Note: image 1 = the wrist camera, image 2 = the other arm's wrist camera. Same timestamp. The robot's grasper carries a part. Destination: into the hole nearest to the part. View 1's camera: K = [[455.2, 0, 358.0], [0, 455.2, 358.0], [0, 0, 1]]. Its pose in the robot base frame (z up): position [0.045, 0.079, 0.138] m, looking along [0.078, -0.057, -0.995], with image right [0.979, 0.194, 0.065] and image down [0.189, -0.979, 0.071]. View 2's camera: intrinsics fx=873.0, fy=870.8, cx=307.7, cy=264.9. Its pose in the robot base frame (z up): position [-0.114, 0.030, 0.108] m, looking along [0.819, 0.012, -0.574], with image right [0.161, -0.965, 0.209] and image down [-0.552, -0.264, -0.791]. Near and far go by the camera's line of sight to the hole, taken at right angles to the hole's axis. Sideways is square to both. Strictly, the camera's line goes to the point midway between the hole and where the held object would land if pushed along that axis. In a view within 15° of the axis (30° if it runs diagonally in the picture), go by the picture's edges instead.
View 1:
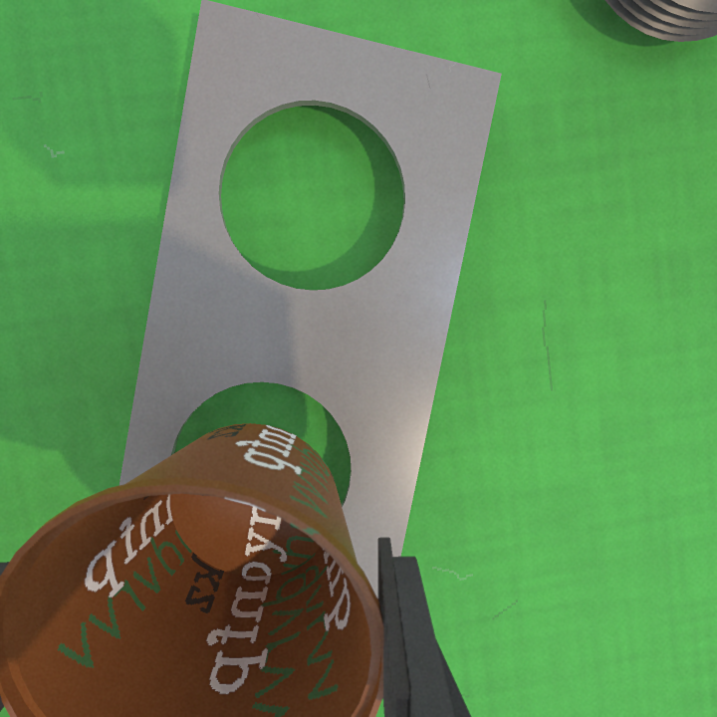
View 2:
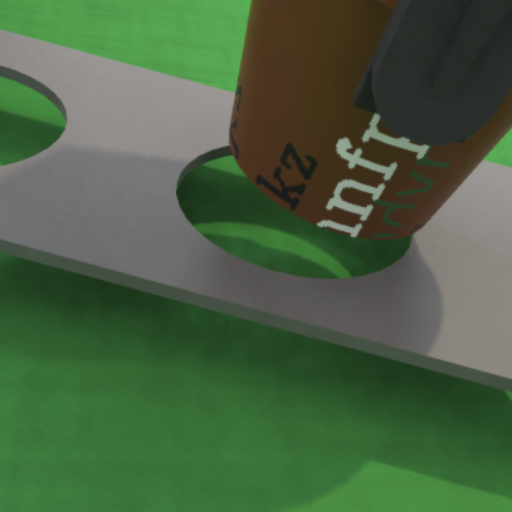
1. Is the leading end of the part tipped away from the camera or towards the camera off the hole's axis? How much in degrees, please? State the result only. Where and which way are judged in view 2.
away, 1°
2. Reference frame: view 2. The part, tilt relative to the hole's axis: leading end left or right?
left
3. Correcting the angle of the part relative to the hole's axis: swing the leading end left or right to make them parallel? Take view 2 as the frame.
right
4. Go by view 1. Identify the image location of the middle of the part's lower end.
(253, 503)
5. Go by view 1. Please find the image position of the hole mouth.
(261, 471)
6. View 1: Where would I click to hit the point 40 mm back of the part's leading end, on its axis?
(200, 638)
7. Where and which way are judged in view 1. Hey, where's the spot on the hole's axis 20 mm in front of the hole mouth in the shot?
(248, 499)
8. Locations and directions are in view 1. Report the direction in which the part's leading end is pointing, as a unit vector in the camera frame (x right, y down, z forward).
[-0.01, -0.23, 0.97]
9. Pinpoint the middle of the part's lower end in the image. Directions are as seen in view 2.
(332, 167)
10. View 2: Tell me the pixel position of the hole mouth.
(296, 204)
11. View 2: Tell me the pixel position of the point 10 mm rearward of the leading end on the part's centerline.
(352, 124)
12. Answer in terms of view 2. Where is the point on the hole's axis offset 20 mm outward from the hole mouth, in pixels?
(318, 114)
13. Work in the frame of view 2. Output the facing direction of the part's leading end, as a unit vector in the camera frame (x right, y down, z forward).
[-0.37, 0.73, 0.58]
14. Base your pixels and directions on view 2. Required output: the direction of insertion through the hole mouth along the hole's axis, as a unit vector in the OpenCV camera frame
[-0.21, 0.79, 0.57]
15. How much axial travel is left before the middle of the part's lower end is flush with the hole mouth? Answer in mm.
10.0 mm
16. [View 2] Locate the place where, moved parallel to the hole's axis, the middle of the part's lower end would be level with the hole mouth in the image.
(321, 209)
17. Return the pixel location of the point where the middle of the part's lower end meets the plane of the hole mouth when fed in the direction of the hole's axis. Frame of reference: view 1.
(259, 489)
